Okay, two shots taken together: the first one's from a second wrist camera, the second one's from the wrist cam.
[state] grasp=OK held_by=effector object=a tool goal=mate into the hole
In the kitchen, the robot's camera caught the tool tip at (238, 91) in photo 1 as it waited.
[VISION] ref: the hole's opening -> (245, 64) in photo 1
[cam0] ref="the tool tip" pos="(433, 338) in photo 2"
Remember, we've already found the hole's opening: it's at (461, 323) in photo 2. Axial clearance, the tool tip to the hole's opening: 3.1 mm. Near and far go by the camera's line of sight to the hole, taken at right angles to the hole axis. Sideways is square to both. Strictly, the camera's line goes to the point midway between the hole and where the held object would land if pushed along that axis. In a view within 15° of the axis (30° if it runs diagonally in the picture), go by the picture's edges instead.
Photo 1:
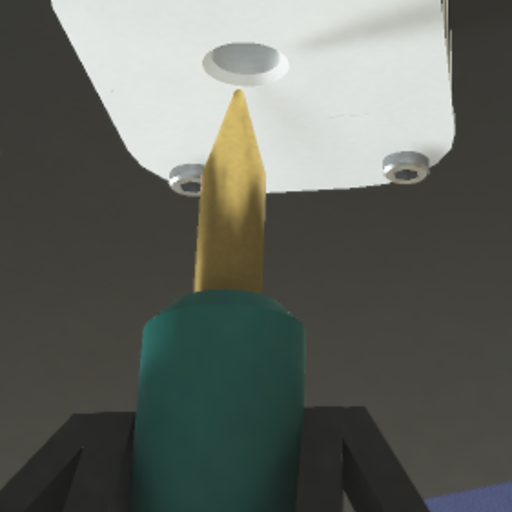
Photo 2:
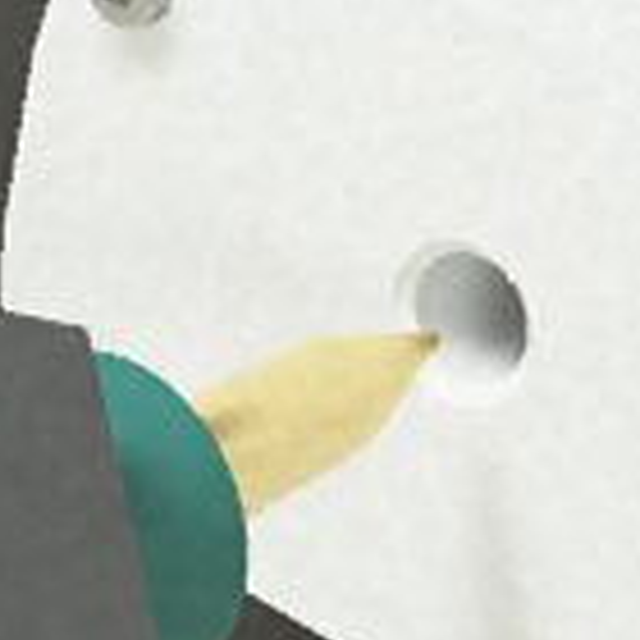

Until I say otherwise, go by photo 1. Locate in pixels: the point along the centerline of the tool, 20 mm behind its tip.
(227, 301)
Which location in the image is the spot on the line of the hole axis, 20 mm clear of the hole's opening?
(235, 267)
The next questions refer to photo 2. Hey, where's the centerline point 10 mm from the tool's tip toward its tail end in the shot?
(304, 410)
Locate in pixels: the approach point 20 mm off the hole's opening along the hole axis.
(197, 471)
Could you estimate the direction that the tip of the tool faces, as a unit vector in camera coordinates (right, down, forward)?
[0.55, -0.09, 0.83]
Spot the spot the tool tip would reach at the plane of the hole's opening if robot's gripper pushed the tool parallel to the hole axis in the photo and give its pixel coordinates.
(469, 318)
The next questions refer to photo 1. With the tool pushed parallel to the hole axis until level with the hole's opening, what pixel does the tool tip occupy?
(240, 63)
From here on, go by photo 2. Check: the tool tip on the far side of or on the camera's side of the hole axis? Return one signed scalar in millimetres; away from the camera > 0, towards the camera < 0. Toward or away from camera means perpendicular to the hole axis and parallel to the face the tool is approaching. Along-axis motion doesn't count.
-0.6
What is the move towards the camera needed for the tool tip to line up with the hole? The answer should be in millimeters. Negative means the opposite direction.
-0.6
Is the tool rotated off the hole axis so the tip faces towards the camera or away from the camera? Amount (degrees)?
0°
